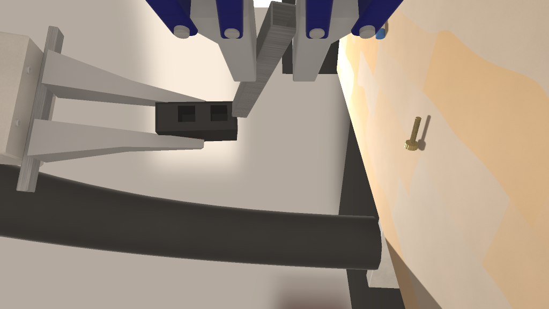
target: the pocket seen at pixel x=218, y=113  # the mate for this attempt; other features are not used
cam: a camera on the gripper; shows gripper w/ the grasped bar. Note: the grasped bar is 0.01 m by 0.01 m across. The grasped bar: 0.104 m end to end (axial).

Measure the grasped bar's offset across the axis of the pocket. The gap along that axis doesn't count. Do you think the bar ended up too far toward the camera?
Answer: Yes
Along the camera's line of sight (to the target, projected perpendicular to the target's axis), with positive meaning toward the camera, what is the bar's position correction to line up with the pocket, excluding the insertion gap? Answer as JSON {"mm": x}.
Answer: {"mm": -1.3}
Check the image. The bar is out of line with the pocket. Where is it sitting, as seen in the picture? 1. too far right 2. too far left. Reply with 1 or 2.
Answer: 1
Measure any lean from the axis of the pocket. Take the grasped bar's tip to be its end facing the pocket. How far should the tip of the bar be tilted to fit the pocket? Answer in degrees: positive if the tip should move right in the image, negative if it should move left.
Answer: +7°
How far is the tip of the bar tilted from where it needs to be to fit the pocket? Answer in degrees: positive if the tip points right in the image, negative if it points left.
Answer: -7°
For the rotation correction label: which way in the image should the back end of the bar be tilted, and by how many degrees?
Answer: Left, 7°
